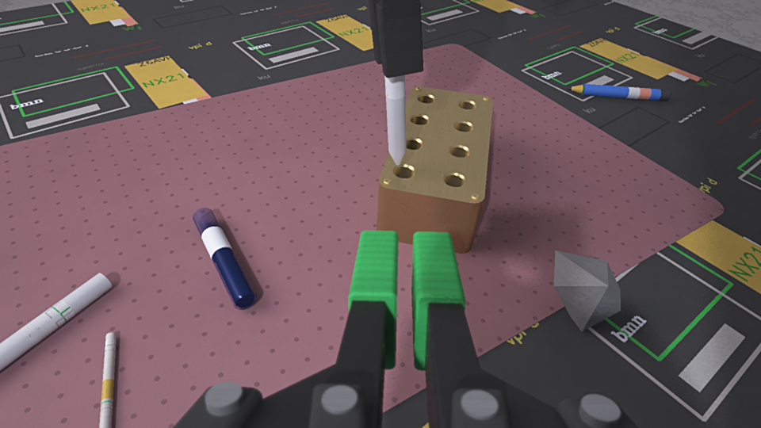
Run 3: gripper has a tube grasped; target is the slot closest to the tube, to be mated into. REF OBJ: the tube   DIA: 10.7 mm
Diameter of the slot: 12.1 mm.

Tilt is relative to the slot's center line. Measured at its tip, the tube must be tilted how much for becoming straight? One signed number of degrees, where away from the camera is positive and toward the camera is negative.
+3°
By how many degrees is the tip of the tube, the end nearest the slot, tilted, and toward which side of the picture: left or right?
6° to the right
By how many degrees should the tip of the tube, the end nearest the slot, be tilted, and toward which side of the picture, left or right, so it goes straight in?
6° to the left
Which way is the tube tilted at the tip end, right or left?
Right
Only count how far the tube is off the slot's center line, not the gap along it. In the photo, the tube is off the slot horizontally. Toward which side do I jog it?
The right side
